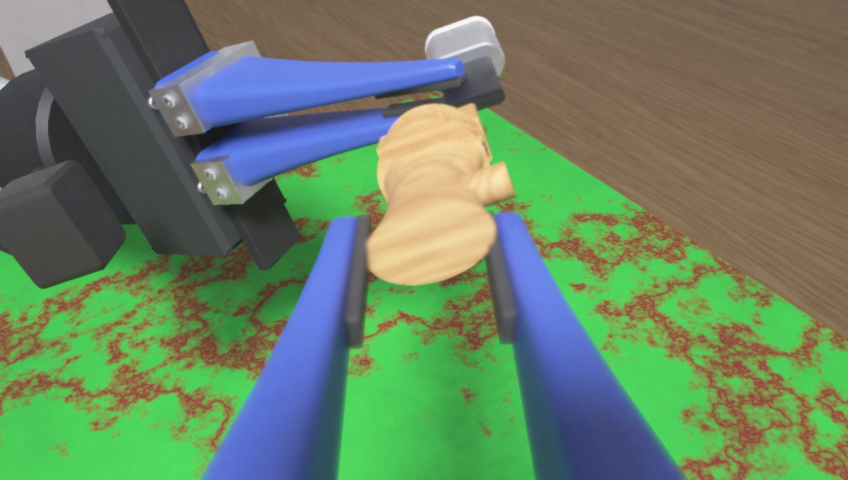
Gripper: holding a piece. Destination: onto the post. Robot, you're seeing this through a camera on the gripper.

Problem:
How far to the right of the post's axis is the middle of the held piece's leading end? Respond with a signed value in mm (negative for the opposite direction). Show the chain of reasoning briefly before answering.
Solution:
Leading end at (434,143), post at (475,104)
Gap along the axis ≈ 15.2 mm
Pushed straight on, it lands at (433,121)
Its miss has a component of 43.8 px to the left
Scale that way ≈ 3.88 px/mm
Offset = 43.8 / 3.88 = 11.3 mm
Answer: -11.3
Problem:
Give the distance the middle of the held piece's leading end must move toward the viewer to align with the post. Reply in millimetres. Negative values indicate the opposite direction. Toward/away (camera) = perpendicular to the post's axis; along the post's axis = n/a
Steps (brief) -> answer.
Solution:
Leading end at (434,143), post at (475,104)
Gap along the axis ≈ 15.2 mm
Pushed straight on, it lands at (433,121)
Its miss has a component of 9.9 px away from the viewer
Scale that way ≈ 3.7 px/mm
Offset = 9.9 / 3.7 = 2.7 mm
Answer: +2.7
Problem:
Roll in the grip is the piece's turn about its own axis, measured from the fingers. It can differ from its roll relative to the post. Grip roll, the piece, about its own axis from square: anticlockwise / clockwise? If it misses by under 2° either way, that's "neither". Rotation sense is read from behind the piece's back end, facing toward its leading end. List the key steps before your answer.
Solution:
Across its leading end, its midline runs from (388,160) to (482,126)
Square in the fingers, that would run from (384,144) to (485,142)
So it's rolled about 20° anticlockwise
Answer: anticlockwise
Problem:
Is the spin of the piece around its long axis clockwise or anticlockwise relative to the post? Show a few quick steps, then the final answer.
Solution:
Across its leading end, its midline runs from (388,160) to (482,126)
Matched to the post, that would run from (387,158) to (483,128)
So it's rolled about 2° anticlockwise
Answer: anticlockwise
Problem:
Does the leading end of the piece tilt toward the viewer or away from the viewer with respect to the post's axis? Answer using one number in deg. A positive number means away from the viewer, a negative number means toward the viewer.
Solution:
+6
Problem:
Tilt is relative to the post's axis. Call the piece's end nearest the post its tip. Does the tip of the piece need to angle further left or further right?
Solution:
Further left
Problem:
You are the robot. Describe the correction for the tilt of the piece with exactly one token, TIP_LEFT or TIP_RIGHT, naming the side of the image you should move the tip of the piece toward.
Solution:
TIP_LEFT
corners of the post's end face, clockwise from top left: (443,106), (502,86), (506,101), (448,121)
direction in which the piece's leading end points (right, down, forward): [0.03, -0.42, 0.91]
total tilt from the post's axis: 6°
